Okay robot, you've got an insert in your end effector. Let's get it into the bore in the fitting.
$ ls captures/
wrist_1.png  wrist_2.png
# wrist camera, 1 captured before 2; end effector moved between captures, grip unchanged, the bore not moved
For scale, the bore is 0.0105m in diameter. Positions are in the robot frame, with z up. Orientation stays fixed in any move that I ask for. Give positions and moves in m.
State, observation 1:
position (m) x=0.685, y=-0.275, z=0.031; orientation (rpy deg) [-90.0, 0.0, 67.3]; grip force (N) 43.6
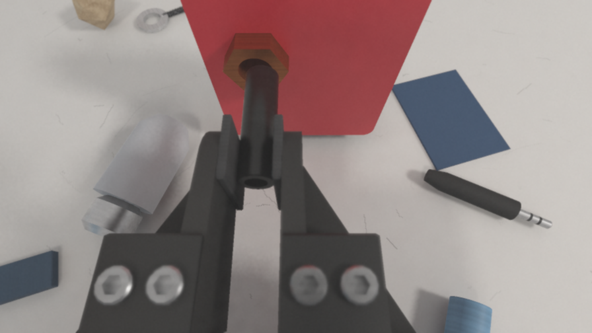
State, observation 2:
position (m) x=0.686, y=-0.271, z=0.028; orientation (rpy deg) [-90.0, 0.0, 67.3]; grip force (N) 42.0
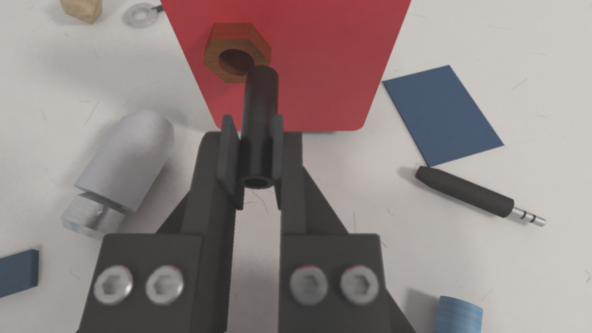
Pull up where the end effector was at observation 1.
x=0.685, y=-0.275, z=0.031
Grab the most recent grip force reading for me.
42.0 N
